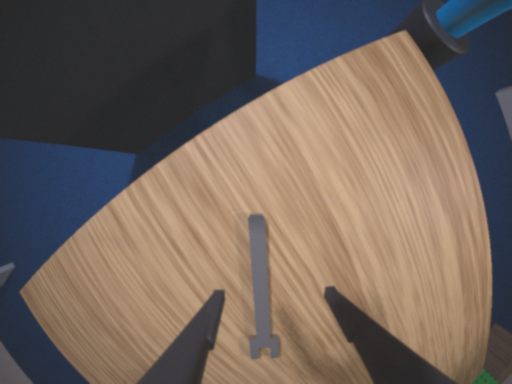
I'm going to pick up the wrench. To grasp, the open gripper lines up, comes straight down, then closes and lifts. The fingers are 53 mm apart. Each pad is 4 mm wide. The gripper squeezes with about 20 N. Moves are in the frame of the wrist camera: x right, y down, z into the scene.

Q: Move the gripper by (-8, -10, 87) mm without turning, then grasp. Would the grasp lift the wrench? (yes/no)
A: yes

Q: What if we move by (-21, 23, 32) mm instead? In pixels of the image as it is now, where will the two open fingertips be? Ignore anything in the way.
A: (202, 303) and (279, 304)

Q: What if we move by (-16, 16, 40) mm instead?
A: (210, 290) and (284, 290)

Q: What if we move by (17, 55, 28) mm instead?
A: (257, 344) and (328, 338)

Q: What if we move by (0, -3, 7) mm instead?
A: (226, 284) and (321, 282)

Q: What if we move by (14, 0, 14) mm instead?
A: (251, 285) and (339, 280)

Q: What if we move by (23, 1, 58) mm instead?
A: (264, 263) and (330, 260)

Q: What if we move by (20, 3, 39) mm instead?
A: (260, 275) and (334, 271)
